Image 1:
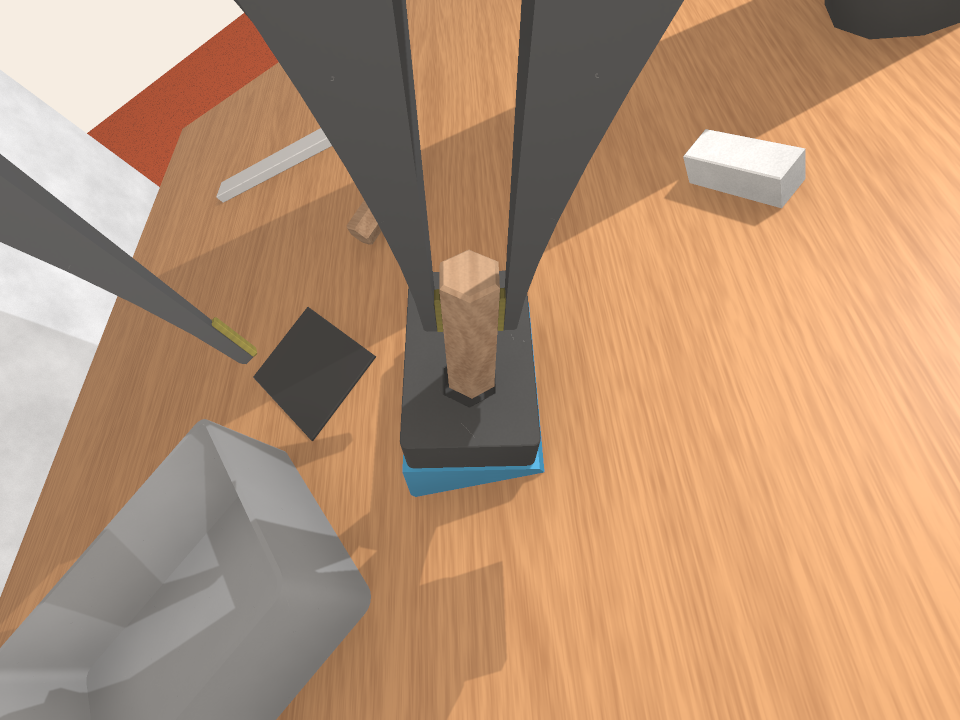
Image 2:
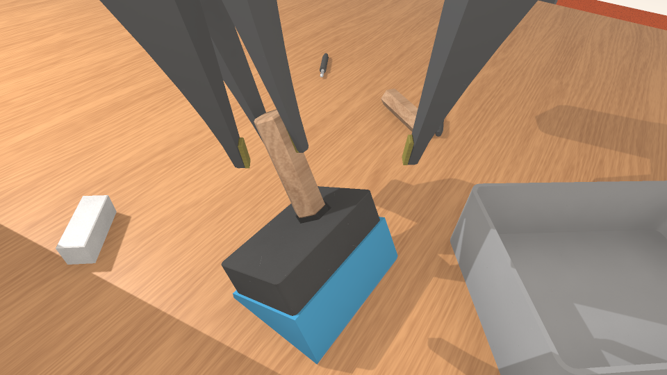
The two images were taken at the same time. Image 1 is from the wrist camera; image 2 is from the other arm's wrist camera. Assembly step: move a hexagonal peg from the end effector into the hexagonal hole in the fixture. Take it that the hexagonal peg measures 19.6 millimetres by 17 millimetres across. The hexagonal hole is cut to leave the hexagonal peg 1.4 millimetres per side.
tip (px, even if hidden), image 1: (471, 377)
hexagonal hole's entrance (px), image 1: (469, 380)
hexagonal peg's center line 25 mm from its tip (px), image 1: (470, 341)
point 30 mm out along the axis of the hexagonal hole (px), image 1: (467, 337)
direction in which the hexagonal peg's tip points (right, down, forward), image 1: [0.00, 0.51, 0.86]
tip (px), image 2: (310, 209)
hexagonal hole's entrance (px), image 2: (313, 211)
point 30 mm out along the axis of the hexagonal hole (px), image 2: (294, 168)
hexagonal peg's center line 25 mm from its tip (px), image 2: (294, 173)
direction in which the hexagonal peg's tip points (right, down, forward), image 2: [0.33, 0.84, 0.42]
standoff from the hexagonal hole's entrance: 2 mm
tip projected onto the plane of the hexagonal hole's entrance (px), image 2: (311, 212)
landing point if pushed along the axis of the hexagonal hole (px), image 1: (471, 379)

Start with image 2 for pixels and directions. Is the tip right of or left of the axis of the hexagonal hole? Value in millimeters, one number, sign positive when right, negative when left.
-1

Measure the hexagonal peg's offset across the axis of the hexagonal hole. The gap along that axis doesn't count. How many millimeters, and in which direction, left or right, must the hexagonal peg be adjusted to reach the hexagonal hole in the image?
1 mm, right

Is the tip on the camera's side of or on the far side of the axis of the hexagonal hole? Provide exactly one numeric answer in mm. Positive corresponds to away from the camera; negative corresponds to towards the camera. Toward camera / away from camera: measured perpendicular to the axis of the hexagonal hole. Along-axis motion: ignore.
1

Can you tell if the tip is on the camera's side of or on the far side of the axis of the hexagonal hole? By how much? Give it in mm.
far side, 1 mm
